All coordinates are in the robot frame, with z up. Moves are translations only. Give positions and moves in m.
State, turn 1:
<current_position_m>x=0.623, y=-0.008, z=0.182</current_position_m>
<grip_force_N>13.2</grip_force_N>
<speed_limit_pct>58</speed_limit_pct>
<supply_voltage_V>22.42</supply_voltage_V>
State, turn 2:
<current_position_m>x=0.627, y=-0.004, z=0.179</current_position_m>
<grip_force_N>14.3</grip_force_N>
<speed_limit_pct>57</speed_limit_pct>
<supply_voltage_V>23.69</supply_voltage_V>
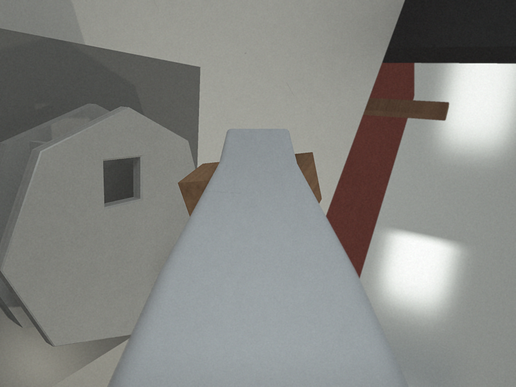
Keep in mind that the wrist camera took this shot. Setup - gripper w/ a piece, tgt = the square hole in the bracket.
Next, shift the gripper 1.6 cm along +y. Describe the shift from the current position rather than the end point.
x=0.000, y=0.016, z=0.000

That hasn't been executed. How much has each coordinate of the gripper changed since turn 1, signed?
x=0.004, y=0.004, z=-0.003

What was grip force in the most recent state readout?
14.3 N

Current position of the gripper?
x=0.627, y=-0.004, z=0.179
